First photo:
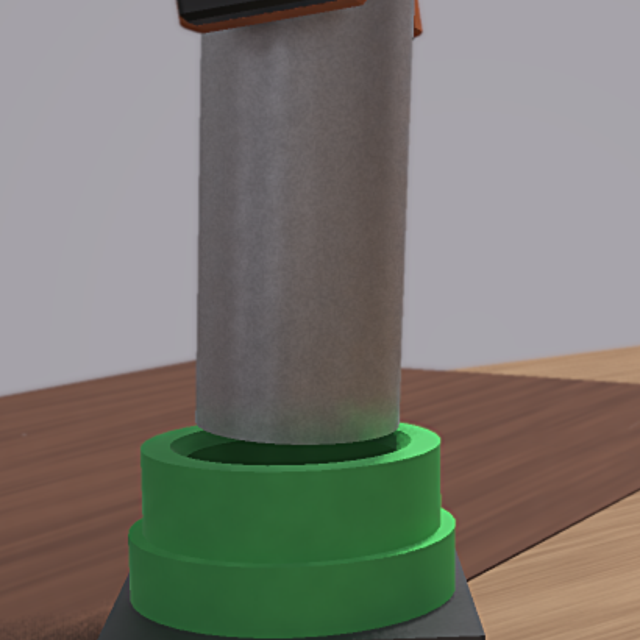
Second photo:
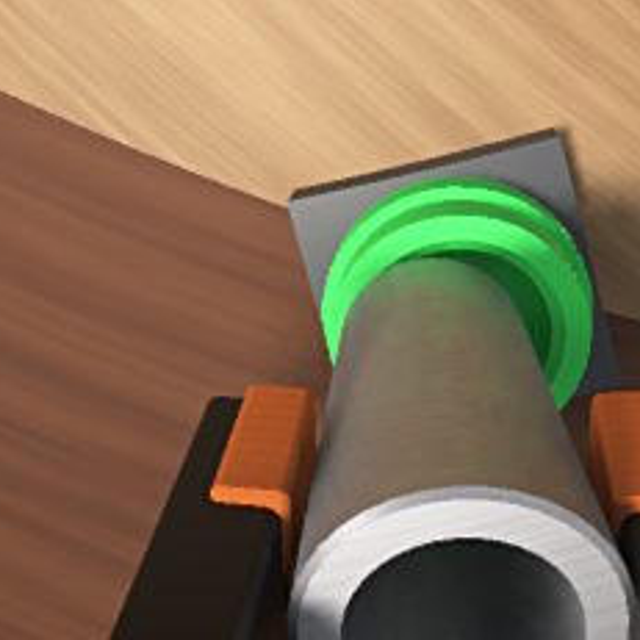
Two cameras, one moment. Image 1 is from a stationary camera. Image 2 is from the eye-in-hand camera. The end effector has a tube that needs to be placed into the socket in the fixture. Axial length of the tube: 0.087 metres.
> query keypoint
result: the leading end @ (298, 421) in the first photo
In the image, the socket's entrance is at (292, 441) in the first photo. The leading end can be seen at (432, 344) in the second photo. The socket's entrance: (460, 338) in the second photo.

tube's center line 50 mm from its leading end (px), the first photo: (306, 62)
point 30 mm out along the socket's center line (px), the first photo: (287, 225)
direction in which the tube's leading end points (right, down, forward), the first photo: [-0.04, 0.99, 0.16]
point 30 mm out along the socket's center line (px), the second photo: (465, 413)
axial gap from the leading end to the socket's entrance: 2 mm
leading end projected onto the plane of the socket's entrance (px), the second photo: (432, 340)
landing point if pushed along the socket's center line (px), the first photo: (298, 435)
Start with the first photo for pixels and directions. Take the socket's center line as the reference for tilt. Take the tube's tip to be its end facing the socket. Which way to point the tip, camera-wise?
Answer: Toward the camera.
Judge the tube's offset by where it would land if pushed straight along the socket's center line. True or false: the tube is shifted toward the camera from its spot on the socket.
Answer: False
